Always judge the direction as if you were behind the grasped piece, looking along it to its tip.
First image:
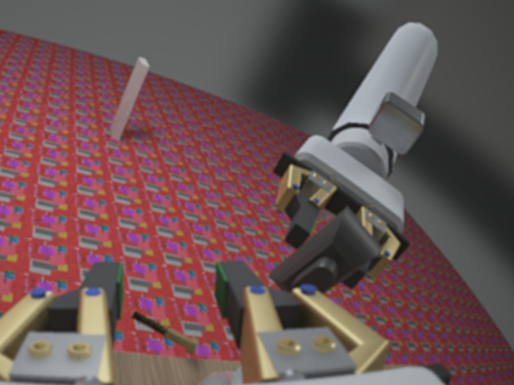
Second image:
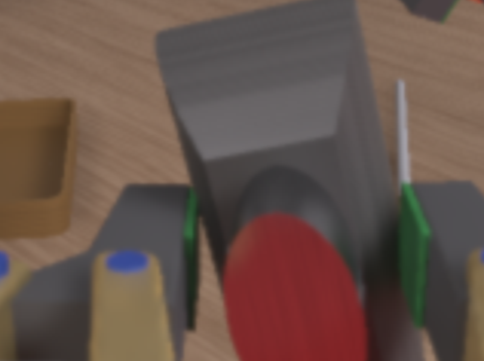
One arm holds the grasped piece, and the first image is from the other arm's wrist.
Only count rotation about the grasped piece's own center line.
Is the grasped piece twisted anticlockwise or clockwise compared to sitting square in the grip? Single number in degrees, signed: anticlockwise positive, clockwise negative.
13

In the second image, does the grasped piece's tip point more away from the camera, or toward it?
away

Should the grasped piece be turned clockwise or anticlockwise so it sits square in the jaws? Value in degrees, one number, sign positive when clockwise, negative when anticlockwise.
13
